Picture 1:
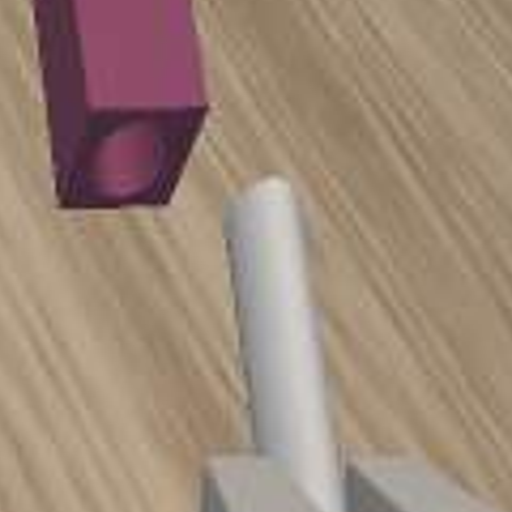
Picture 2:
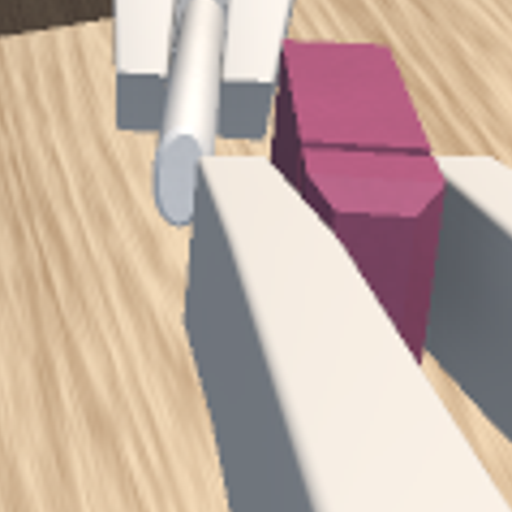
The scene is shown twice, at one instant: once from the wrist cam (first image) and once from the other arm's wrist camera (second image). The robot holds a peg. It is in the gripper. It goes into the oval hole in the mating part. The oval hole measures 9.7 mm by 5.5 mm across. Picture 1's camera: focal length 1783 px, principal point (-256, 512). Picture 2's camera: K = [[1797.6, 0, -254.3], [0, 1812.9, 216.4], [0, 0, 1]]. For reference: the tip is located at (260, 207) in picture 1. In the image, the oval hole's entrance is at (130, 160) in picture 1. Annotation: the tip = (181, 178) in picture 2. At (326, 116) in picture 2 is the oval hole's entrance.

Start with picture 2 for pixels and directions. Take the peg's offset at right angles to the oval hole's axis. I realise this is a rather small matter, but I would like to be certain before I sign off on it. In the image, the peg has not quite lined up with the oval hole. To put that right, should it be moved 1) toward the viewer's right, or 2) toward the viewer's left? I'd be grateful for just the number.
1
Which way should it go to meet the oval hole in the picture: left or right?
Right
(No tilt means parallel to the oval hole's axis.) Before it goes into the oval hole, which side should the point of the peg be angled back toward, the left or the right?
It should be angled back toward the right.
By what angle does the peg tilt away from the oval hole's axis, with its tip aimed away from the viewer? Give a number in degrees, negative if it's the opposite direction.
1
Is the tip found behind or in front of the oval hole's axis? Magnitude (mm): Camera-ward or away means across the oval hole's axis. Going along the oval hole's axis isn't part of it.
Behind, 4.2 mm
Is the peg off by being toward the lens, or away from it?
Away from the lens, 4.2 mm.
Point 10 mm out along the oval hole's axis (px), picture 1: (147, 277)
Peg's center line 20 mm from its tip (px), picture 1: (294, 438)
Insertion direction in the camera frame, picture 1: [-0.04, -0.92, 0.40]
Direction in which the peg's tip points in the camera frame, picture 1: [0.00, -0.91, 0.41]
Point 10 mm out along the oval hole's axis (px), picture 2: (319, 85)
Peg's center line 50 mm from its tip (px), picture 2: (200, 36)
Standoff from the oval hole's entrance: 0.2 mm
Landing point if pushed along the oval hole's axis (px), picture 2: (181, 179)
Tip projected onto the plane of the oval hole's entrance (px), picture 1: (259, 205)
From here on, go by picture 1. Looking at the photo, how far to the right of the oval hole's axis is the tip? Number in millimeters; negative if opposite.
8.8
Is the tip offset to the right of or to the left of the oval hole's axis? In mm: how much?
Right, 8.8 mm
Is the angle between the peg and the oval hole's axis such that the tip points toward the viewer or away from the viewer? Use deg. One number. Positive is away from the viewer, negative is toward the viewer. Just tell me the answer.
2
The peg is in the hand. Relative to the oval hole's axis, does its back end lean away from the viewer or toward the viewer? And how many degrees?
Toward, 2°
